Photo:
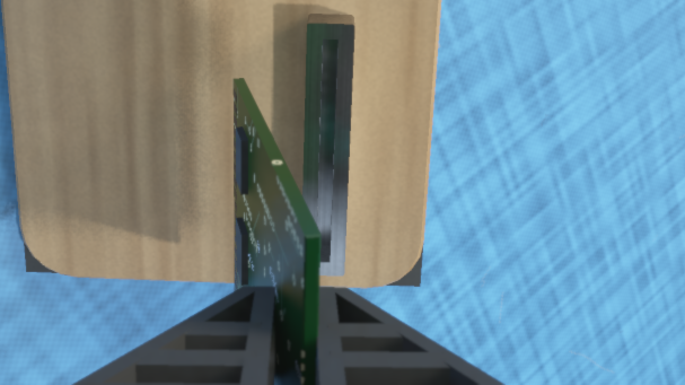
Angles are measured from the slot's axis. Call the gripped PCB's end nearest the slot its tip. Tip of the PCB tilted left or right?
Left
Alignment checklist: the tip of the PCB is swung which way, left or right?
left
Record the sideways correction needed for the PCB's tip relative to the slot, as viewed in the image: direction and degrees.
Right, 15°
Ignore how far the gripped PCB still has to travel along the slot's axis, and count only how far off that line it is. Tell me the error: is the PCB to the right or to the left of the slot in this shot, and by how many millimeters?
To the left, 13.0 millimeters
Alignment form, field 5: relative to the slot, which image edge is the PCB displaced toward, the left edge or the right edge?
Left edge
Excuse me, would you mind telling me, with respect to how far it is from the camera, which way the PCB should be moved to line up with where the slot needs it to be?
Nearer the camera
